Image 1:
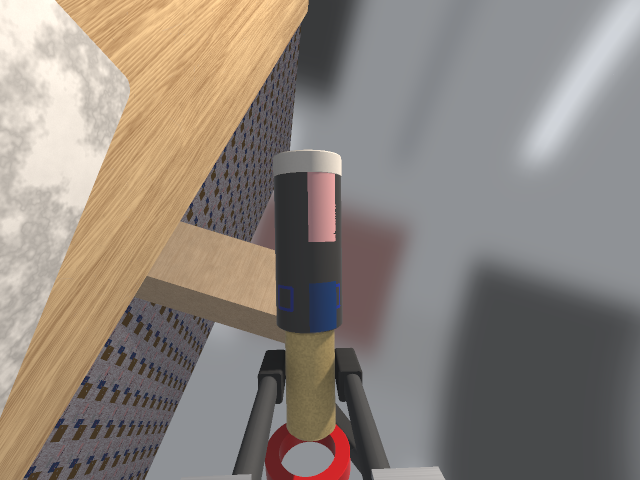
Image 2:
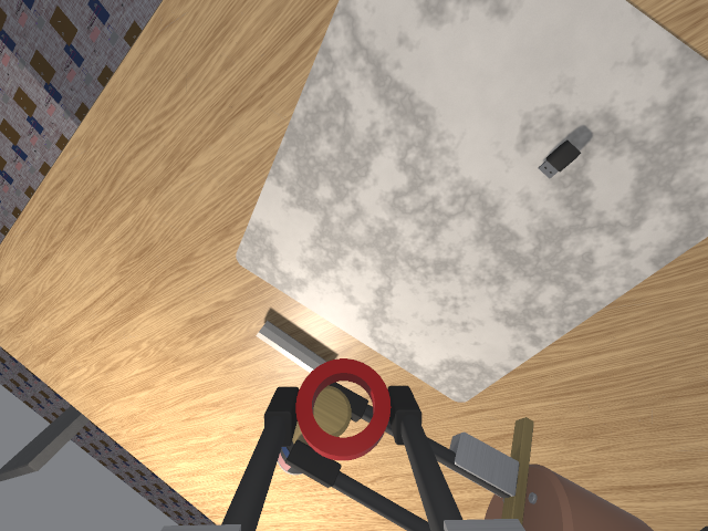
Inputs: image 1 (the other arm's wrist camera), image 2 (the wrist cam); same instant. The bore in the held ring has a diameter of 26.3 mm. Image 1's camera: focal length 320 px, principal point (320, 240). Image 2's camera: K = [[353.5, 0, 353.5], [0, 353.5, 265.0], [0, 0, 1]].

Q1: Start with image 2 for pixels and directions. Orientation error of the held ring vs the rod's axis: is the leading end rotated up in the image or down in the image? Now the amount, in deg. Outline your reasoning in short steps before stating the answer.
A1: Leading end at (343, 410)
10 mm back along its center line: (343, 403)
If it were straight, that would be at (348, 404)
The difference has a component of 1.6 px up in the image
At about 2.5 px/mm, that's 1.6 / 2.5 = 0.6 mm
Its back end leans asin(0.6 / 10) = 3° that way, so its leading end points down in the image
Answer: down, 3 degrees
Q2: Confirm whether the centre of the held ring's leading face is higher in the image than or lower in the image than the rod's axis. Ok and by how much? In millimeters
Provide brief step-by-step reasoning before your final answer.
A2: Leading end at (343, 410), rod at (326, 410)
Gap along the axis ≈ 6.3 mm
Pushed straight on, it lands at (340, 413)
Its miss has a component of 2.0 px down in the image
Scale that way ≈ 2.34 px/mm
Offset = 2.0 / 2.34 = 0.9 mm
Answer: lower, 0.9 mm
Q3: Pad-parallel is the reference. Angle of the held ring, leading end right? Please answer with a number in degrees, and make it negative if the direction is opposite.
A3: 0
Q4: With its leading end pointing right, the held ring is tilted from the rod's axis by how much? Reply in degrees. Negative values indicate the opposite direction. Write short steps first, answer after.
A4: Leading end at (343, 410)
10 mm back along its center line: (343, 403)
If it were straight, that would be at (348, 404)
The difference has a component of 4.9 px left
At about 2.34 px/mm, that's 4.9 / 2.34 = 2.1 mm
Its back end leans asin(2.1 / 10) = 12° that way, so its leading end points right
Answer: 12
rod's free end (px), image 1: (311, 427)
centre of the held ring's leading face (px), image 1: (307, 449)
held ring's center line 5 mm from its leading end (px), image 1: (307, 457)
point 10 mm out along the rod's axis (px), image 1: (311, 447)
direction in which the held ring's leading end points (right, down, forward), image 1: [-0.04, -0.97, -0.26]
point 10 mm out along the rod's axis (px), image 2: (330, 405)
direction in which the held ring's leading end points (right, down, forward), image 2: [-0.02, 0.62, 0.78]
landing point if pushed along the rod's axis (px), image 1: (307, 436)
